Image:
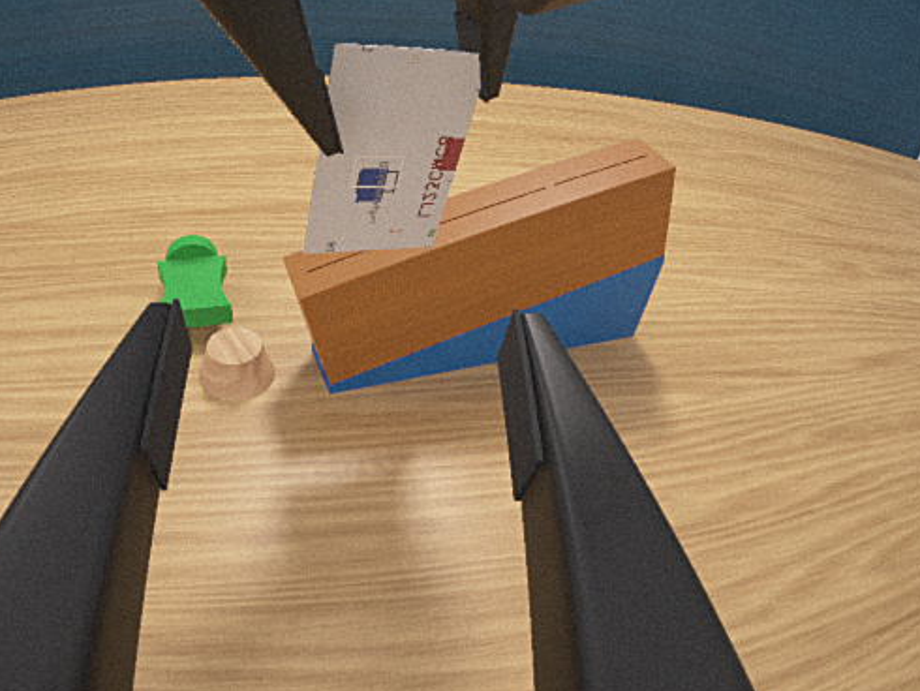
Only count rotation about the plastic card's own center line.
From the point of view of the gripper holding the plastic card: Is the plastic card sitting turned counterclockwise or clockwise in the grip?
clockwise
